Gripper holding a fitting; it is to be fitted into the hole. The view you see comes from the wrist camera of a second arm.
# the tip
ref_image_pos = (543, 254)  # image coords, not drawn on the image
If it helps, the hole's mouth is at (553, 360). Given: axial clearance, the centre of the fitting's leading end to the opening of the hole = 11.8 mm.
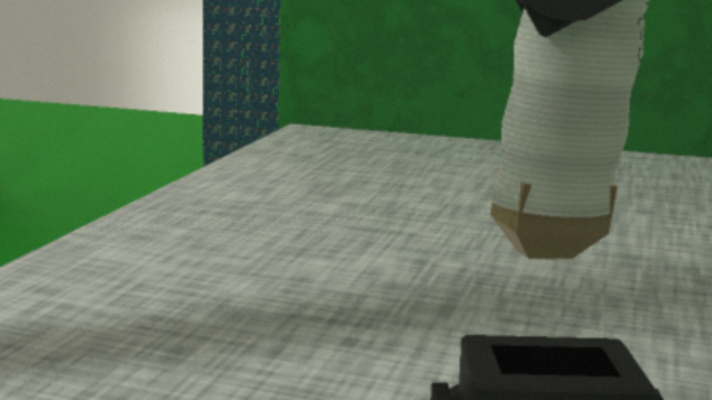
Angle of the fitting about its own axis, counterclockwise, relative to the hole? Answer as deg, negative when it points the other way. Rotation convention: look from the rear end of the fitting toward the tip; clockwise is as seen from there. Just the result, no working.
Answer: 18
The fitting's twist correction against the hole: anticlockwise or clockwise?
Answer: The twist correction is clockwise.
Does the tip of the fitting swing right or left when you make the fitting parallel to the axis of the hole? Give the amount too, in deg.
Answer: right, 6 degrees
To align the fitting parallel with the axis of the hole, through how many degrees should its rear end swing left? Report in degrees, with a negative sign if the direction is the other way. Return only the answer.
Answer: 6
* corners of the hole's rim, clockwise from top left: (490, 344), (602, 347), (621, 377), (501, 373)
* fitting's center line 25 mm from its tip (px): (582, 26)
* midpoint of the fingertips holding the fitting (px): (590, 2)
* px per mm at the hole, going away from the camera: 3.8
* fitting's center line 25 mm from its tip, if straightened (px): (558, 24)
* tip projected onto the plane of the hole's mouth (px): (537, 355)
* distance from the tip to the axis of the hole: 2 mm
